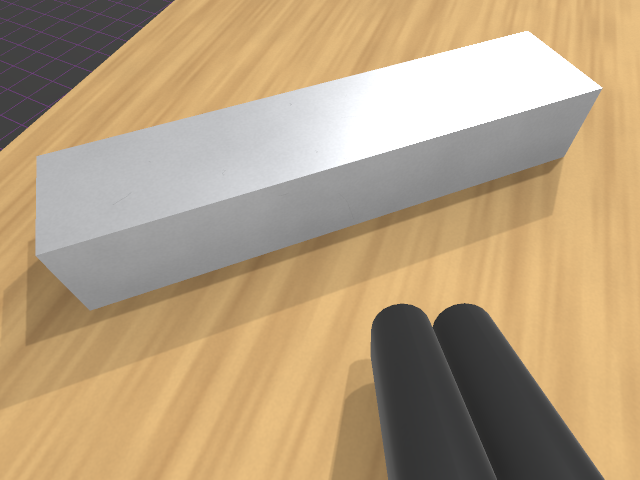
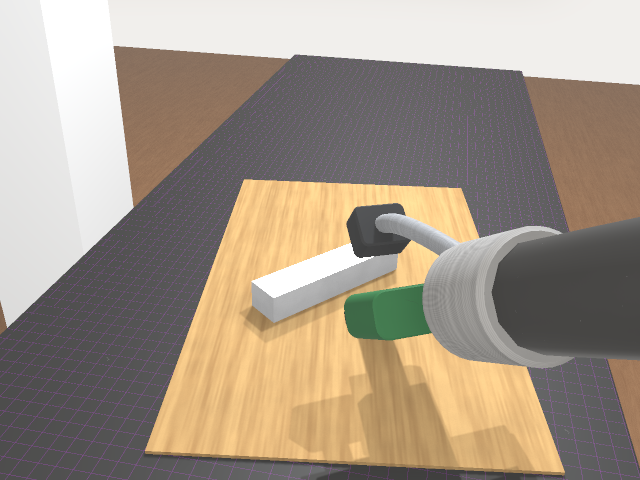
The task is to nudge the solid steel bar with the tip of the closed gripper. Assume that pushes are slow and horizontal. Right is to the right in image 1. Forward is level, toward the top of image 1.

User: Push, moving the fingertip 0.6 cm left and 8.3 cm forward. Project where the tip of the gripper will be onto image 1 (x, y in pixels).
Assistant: [376, 110]

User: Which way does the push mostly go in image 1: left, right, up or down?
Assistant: up

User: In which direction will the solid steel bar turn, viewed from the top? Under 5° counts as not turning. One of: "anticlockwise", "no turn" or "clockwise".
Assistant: anticlockwise
